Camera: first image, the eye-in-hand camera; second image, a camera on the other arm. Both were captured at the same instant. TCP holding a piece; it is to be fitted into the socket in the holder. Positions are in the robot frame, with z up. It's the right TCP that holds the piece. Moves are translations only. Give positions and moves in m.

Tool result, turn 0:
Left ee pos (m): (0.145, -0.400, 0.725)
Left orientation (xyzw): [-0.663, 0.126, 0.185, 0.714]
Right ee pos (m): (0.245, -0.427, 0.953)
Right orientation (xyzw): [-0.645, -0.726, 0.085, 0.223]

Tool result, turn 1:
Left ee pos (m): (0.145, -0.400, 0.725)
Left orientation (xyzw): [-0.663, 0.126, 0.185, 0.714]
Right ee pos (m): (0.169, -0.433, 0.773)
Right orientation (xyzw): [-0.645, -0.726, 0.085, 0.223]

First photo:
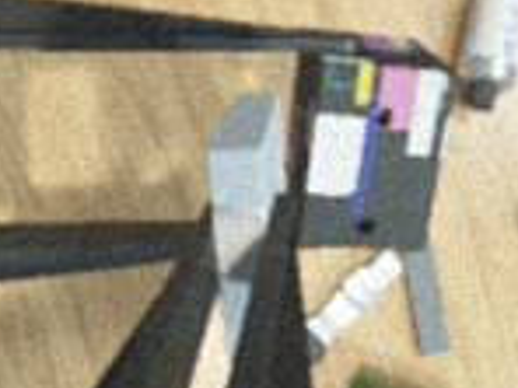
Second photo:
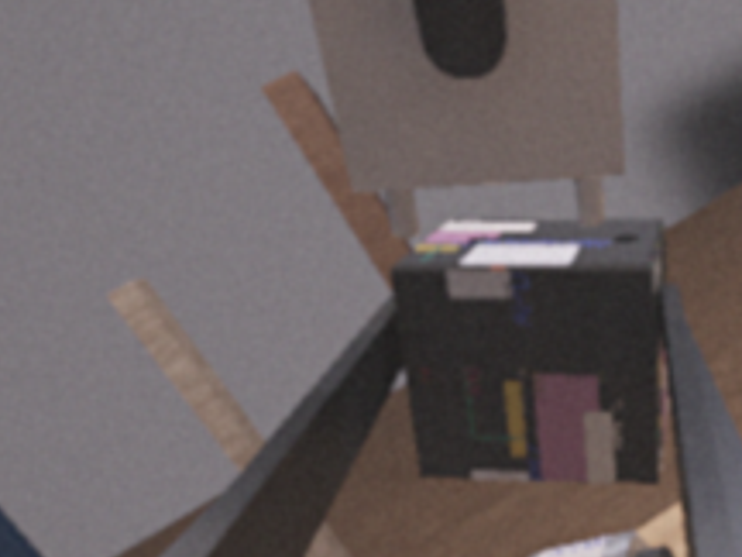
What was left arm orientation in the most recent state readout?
[-0.663, 0.126, 0.185, 0.714]
